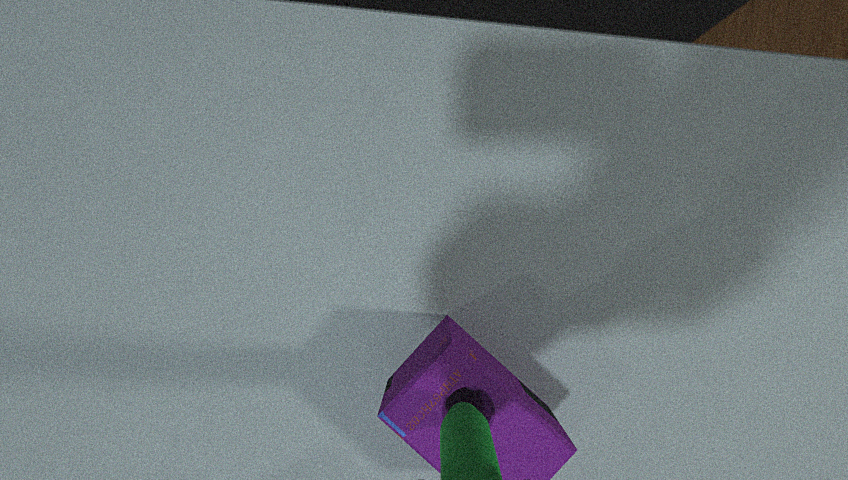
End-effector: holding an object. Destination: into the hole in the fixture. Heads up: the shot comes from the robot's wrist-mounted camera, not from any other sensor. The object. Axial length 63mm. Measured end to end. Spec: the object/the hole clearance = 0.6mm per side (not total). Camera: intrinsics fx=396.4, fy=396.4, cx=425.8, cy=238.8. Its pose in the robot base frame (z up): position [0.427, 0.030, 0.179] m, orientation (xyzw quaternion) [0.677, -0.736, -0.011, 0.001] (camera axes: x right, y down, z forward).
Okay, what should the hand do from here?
Move the object 0.002 m right and 0.001 m farther from the camera. Then guide it straight in.
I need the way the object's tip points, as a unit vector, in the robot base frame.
[0.02, -0.02, -1.00]
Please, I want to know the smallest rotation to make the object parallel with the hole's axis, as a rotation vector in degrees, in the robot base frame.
[1, 1, 0]
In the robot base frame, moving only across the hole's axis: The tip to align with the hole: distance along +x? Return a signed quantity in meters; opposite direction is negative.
-0.001
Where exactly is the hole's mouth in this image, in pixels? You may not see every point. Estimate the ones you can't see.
x=468, y=411
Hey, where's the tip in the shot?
x=463, y=417
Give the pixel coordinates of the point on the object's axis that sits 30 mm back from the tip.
x=470, y=471
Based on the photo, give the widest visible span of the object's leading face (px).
31 px
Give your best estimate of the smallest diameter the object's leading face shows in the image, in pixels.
30 px
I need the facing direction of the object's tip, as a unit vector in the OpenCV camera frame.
[0.03, -0.04, 1.00]
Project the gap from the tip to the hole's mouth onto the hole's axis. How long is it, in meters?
0.005 m
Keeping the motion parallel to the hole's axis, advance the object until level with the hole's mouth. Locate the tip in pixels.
x=462, y=410
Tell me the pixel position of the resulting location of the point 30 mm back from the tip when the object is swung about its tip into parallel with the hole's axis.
x=472, y=468
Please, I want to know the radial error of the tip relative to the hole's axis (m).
0.002 m
